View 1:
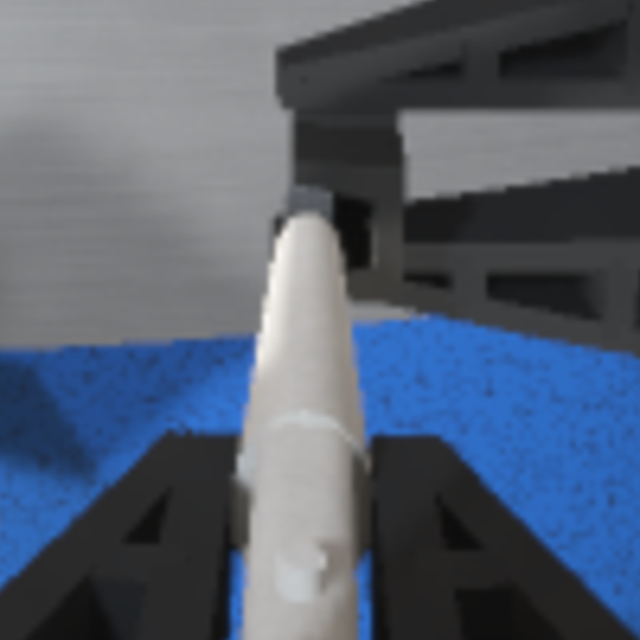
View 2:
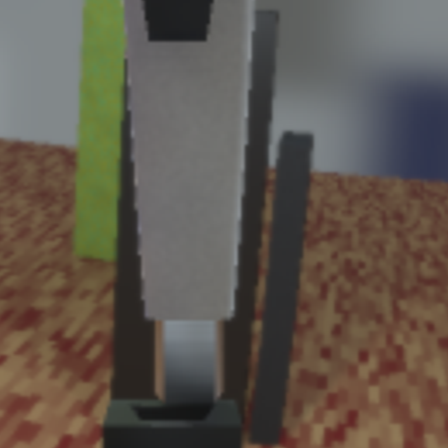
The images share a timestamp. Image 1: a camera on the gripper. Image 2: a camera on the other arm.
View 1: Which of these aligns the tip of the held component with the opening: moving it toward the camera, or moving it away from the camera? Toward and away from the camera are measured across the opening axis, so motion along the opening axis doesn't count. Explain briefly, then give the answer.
View 1: leading end at [309, 219], opening at [346, 236]
View 2: leading end at [188, 400], opening at [172, 412]
Let g be the gap along the axis, d the offset away from view 1's camera, and s the offset to the right in view 1
s ≈ -2.6 mm
In view 1 it looks -1.3 mm out along the axis: 0.41 g + 0.91 d + 0.03 s = -1.3
In view 2 it looks 1.2 mm out along the axis: 0.96 g - 0.01 d - 0.28 s = 1.2
Solving: g = 0.5 mm, d = -1.6 mm
Final answer: away
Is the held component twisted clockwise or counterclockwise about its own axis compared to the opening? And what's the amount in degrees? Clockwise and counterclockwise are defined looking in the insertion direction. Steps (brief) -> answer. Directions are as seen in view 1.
Across its leading end, its midline runs from [286, 218] to [331, 219]
Matched to the opening, that would run from [286, 218] to [331, 219]
So it's rolled about 0°
Final answer: 0°
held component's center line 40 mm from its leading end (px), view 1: [301, 549]
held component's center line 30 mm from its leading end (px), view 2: [188, 66]
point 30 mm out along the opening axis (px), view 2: [172, 66]
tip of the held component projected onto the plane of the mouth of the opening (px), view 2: [188, 404]
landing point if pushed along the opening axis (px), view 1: [309, 217]
